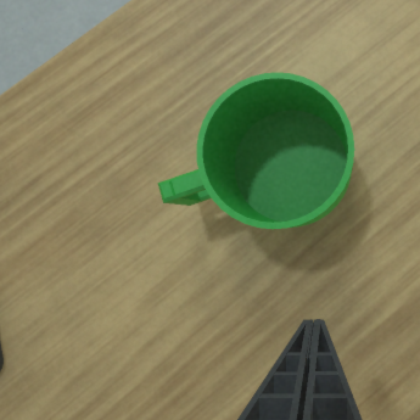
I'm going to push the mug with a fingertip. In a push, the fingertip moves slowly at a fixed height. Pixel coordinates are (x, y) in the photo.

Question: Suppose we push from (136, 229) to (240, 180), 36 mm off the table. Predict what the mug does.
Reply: It slides along with almost no turn.
